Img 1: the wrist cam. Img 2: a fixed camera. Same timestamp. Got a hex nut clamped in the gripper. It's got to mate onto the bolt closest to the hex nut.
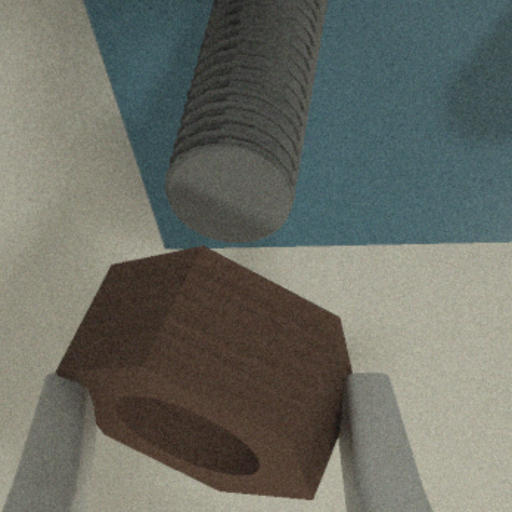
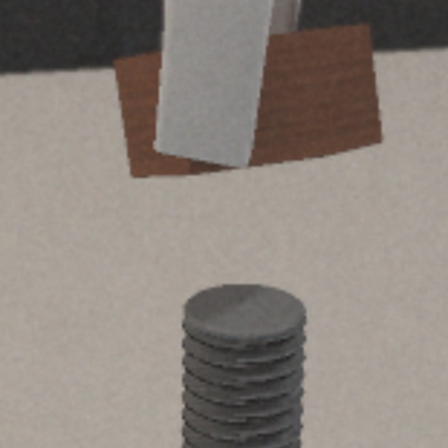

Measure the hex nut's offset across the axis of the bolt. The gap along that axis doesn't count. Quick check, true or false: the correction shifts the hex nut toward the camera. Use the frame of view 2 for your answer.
False

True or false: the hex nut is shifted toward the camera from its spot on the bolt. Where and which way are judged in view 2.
True

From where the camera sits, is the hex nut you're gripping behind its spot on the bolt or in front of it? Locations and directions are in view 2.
In front

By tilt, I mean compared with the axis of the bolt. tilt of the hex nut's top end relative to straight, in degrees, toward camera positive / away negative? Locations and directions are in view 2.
-16°

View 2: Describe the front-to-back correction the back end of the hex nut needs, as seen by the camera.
Leaning toward the camera

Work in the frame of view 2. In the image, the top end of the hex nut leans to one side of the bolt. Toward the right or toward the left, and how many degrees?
Toward the left, 9°

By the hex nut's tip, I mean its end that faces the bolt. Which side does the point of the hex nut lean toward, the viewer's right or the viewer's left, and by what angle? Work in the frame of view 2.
The viewer's right, 9°

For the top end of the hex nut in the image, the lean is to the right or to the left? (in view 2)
left

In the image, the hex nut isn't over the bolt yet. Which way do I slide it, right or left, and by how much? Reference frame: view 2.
Left, 1.3 mm
